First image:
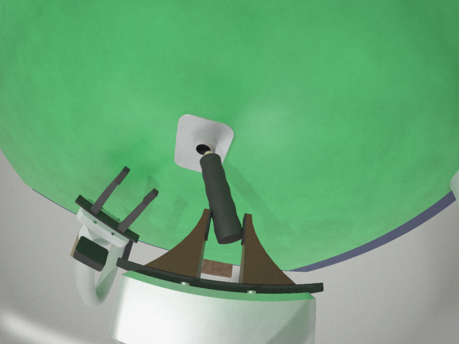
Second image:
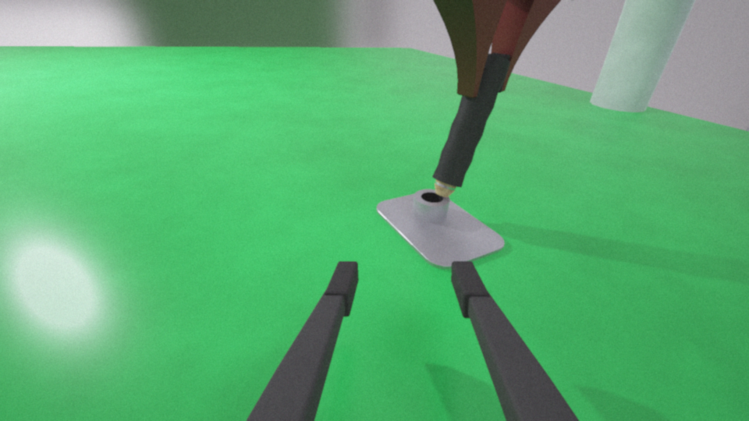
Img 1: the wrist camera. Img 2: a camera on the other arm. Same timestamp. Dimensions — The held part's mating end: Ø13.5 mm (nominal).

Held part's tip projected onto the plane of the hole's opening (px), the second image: [441, 197]
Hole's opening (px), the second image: [432, 197]
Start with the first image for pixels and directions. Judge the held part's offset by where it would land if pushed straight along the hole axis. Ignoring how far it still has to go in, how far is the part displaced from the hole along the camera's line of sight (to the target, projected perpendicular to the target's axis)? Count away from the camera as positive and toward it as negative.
+2 mm
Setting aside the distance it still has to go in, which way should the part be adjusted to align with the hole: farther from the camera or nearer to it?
Nearer
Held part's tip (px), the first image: [208, 154]
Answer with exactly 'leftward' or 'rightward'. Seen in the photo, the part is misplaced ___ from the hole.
rightward
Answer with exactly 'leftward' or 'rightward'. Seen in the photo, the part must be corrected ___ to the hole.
leftward
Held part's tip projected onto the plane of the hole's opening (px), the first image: [208, 153]
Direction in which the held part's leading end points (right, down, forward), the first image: [-0.25, -0.75, 0.61]
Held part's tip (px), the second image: [441, 194]
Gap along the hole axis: 2 mm
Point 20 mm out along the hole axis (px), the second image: [436, 168]
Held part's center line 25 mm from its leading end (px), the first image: [213, 174]
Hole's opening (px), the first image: [203, 149]
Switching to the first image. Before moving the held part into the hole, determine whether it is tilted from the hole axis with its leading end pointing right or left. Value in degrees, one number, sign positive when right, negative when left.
-19.6
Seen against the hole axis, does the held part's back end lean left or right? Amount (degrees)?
19.6 degrees right
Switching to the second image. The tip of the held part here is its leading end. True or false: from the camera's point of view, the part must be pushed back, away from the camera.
False
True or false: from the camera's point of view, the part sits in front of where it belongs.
False
